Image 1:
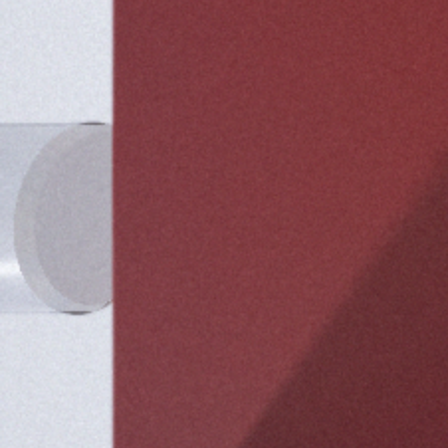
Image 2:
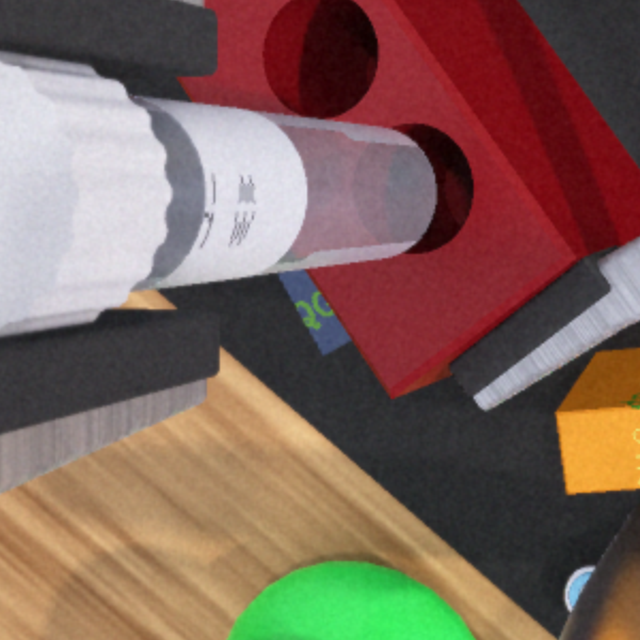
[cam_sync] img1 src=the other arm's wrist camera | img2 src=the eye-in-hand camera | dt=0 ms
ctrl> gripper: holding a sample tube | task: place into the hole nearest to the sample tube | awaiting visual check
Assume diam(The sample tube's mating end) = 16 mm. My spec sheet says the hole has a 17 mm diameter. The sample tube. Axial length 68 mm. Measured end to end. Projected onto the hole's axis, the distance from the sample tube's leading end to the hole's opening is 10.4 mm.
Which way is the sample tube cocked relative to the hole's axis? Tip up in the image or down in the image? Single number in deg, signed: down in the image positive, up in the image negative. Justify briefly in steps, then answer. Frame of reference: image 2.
Tip at [377, 193]
50 mm back along its center line: [115, 193]
If it were straight, that would be at [94, 200]
The difference has a component of 6.7 px up in the image
At about 12.42 px/mm, that's 6.7 / 12.42 = 0.5 mm
Its tail end leans asin(0.5 / 50) = 1° that way, so its tip points down in the image
Answer: 1
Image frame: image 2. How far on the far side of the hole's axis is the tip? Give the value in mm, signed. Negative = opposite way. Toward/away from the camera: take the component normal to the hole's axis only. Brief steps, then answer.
Image 2: tip at [377, 193], hole at [412, 188]
Image 1: tip at [103, 217], hole at [217, 213]
Let g be the gap along the axis, d the offset away from image 2's camera, and s the offset downward in image 2
s ≈ 0.4 mm
In image 2 it looks 4.2 mm out along the axis: 0.42 g + 0.91 d = 4.2
In image 1 it looks 8.3 mm out along the axis: 0.81 g - 0.43 d - 0.4 s = 8.3
Solving: g = 10.4 mm, d = -0.2 mm
Answer: -0.2
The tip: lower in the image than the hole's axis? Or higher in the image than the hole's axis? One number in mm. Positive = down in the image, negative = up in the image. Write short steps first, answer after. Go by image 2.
Tip at [377, 193], hole at [412, 188]
Gap along the axis ≈ 10.4 mm
Pushed straight in, it lands at [414, 191]
Its miss has a component of 3.3 px down in the image
Scale that way ≈ 7.72 px/mm
Offset = 3.3 / 7.72 = 0.4 mm
Answer: 0.4
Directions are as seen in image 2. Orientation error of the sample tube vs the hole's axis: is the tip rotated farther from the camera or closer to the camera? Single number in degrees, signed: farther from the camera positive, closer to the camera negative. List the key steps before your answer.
Tip at [377, 193]
50 mm back along its center line: [115, 193]
If it were straight, that would be at [94, 200]
The difference has a component of 21.4 px closer to the camera
At about 10.61 px/mm, that's 21.4 / 10.61 = 2.0 mm
Its tail end leans asin(2.0 / 50) = 2° that way, so its tip points farther from the camera
Answer: 2
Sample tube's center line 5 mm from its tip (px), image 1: [46, 217]
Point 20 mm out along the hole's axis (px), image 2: [336, 190]
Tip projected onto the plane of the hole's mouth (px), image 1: [217, 219]
